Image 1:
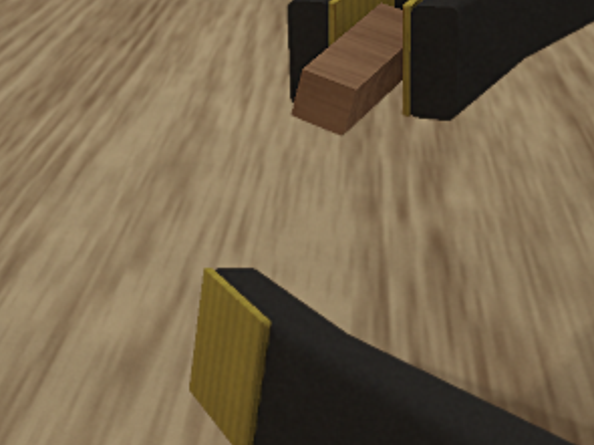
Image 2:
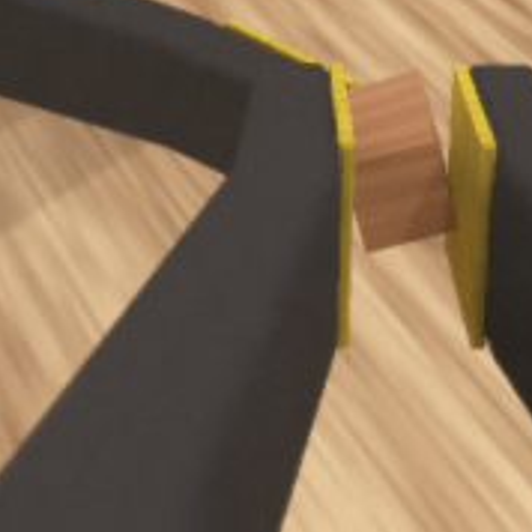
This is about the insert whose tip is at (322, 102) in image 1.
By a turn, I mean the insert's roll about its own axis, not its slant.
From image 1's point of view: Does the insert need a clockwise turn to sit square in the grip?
No
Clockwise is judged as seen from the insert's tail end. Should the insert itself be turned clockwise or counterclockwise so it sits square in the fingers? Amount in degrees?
16.8° clockwise
